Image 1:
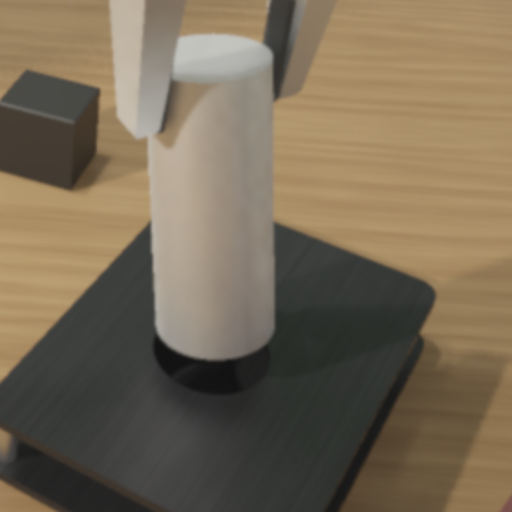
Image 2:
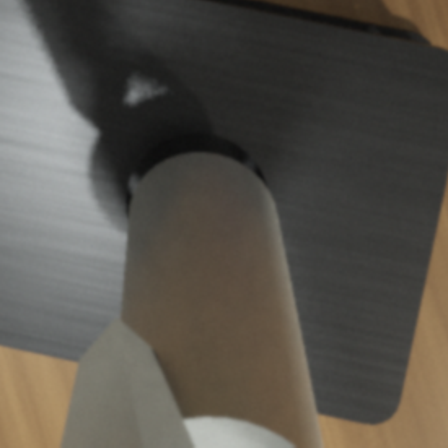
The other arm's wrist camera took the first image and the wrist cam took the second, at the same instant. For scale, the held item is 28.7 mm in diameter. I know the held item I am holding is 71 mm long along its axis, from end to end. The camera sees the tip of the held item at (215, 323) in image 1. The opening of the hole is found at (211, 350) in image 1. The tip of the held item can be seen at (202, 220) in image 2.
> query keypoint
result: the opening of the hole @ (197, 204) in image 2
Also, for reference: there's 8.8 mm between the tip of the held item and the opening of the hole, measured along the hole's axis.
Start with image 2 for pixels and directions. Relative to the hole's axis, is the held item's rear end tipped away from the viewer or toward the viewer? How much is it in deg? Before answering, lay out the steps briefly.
Tip at (202, 220)
50 mm back along its center line: (212, 402)
If it were straight, that would be at (249, 353)
The difference has a component of 38.6 px away from the viewer
At about 6.84 px/mm, that's 38.6 / 6.84 = 5.6 mm
Its rear end leans asin(5.6 / 50) = 6° that way, so its tip points toward the viewer
=> away, 6 degrees
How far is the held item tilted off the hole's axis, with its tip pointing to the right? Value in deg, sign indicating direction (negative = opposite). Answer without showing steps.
8
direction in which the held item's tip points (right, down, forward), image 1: [0.06, 0.93, 0.36]
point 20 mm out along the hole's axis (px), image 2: (211, 243)
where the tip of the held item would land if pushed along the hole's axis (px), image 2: (196, 204)
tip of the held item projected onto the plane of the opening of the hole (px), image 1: (211, 350)
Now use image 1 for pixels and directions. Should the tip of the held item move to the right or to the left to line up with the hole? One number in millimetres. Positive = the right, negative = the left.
0.0
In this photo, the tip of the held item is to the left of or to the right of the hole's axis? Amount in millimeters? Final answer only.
0.0 mm
